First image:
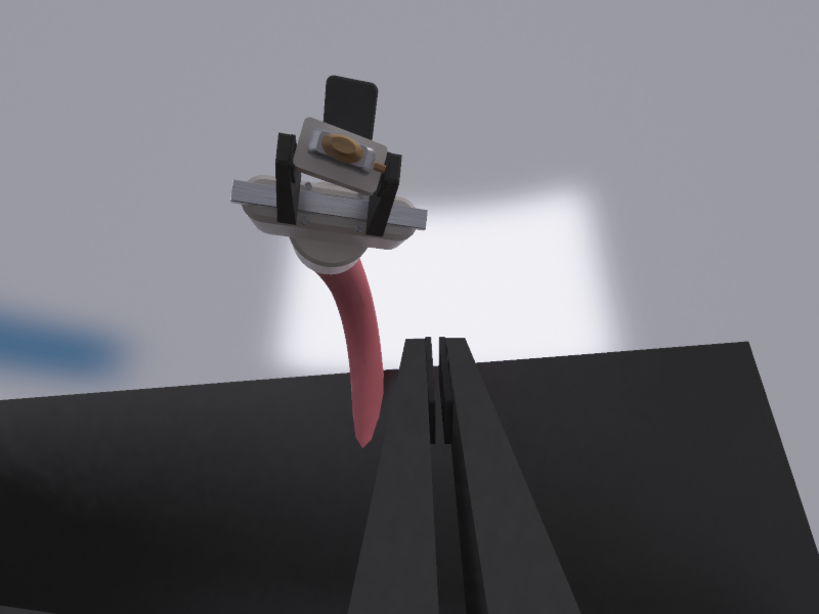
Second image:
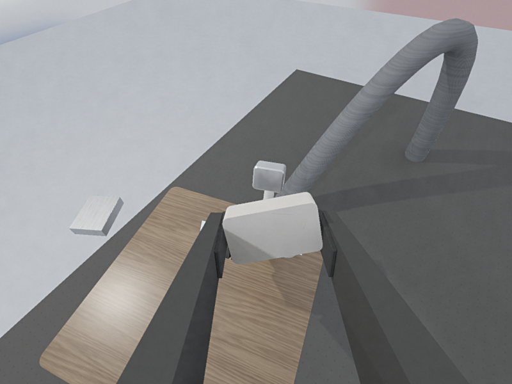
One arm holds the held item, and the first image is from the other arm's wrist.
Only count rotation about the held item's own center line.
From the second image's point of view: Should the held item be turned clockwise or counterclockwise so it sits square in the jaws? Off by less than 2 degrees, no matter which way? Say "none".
Clockwise
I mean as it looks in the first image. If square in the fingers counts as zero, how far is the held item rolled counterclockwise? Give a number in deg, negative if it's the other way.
-10
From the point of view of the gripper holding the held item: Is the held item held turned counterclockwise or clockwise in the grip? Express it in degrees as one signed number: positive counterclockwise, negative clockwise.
10
